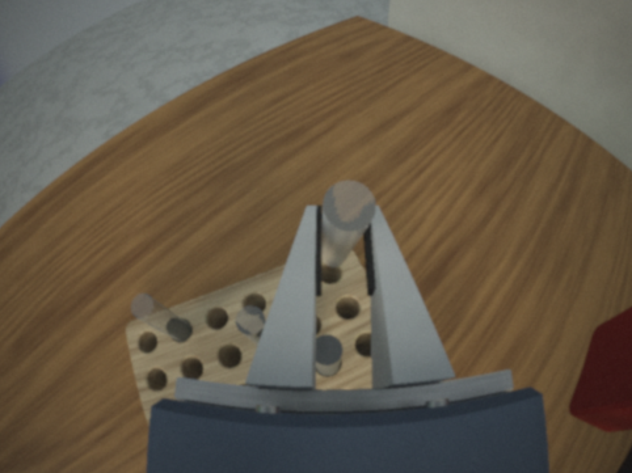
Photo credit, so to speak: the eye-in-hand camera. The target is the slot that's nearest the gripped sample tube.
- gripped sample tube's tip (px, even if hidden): (334, 254)
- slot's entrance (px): (329, 272)
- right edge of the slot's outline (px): (341, 272)
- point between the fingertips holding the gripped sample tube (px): (342, 209)
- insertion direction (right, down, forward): [0.02, 0.60, 0.80]
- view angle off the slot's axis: 23°
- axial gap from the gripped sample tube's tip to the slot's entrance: 34.9 mm
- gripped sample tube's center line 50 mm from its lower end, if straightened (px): (335, 196)
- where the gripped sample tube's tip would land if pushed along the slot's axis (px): (333, 279)
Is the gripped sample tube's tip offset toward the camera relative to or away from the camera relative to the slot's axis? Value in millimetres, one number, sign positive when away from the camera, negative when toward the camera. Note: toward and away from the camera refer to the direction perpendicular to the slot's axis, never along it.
-4.5
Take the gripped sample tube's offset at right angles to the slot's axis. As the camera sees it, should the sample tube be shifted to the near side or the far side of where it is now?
the far side
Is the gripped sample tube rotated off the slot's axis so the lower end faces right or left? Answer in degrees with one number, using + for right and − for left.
-2
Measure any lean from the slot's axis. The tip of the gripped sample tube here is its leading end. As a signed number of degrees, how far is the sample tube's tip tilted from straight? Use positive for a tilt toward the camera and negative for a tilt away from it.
-18°
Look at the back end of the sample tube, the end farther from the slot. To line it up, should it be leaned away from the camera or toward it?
Away
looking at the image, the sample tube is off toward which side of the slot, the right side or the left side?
the right side
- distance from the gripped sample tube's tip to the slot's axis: 5.0 mm
